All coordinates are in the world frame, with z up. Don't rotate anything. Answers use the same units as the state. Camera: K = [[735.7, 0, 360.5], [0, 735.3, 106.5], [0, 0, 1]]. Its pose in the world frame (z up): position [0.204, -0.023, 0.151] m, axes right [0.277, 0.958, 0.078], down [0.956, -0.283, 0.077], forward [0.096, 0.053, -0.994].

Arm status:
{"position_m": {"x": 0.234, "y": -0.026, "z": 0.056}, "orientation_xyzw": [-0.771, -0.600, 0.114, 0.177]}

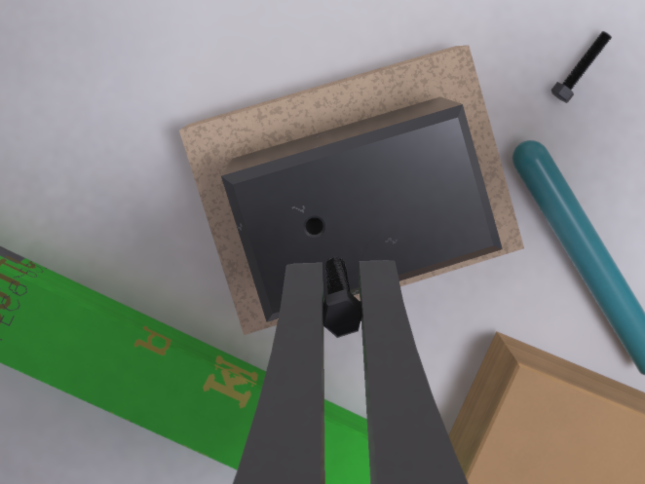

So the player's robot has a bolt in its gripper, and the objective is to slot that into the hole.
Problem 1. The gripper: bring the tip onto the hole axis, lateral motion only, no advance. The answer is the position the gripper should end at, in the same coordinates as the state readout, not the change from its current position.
{"x": 0.235, "y": -0.029, "z": 0.056}

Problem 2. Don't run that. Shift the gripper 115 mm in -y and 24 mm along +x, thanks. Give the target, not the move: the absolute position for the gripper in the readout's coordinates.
{"x": 0.258, "y": -0.141, "z": 0.056}
